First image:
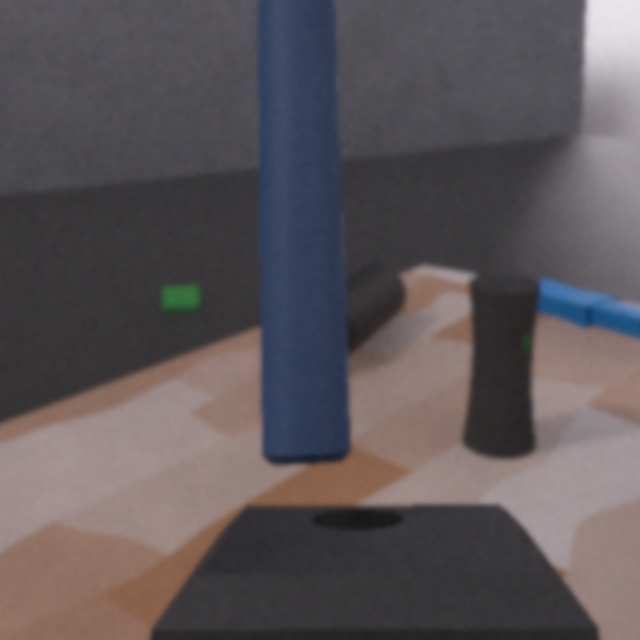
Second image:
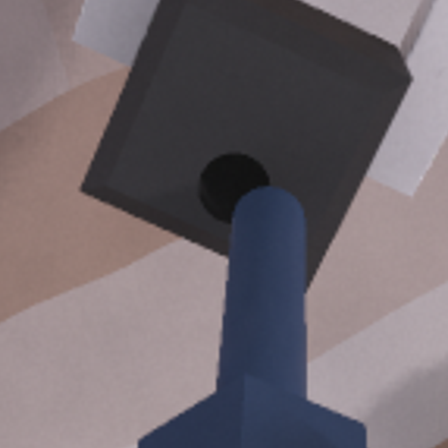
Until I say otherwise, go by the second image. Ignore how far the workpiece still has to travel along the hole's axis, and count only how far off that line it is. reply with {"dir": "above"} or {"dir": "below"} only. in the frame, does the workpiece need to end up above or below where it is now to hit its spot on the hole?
{"dir": "above"}
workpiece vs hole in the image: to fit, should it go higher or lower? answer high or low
high
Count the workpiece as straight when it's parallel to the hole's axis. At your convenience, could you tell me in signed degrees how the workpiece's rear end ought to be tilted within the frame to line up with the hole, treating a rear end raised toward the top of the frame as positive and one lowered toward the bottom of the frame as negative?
+7°
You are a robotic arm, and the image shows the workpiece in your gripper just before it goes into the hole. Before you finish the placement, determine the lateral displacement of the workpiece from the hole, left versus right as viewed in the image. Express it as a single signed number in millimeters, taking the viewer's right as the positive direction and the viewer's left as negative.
+3.7 mm
